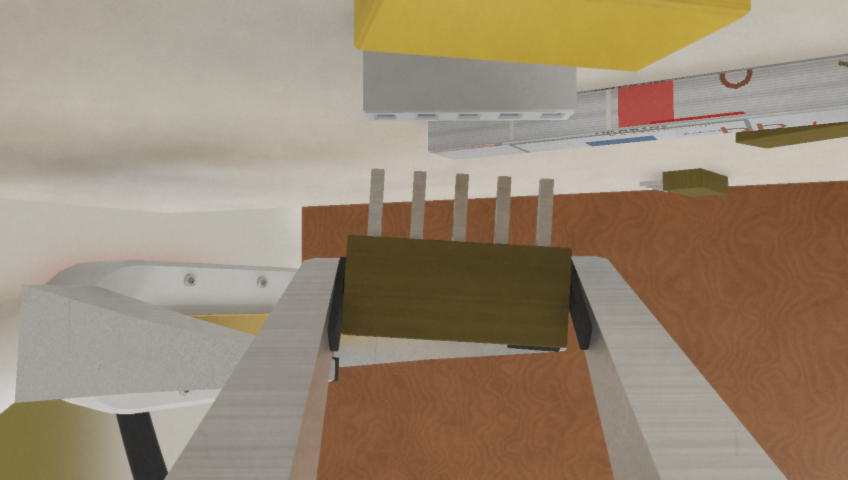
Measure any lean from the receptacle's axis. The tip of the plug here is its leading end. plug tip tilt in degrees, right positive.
4
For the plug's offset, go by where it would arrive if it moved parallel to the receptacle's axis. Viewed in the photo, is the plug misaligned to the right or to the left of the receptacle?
Left
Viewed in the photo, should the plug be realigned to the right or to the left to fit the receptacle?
Right
